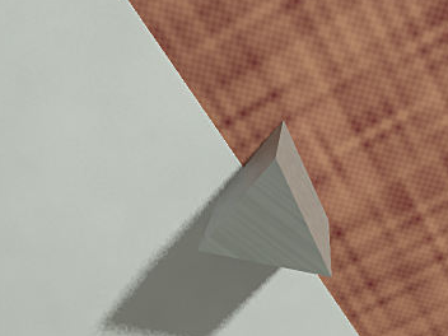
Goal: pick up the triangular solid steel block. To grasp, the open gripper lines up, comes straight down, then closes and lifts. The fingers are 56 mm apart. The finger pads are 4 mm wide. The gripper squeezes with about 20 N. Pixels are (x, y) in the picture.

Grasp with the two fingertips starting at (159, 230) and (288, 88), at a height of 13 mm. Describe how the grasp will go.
The fingers miss it, and close on air.
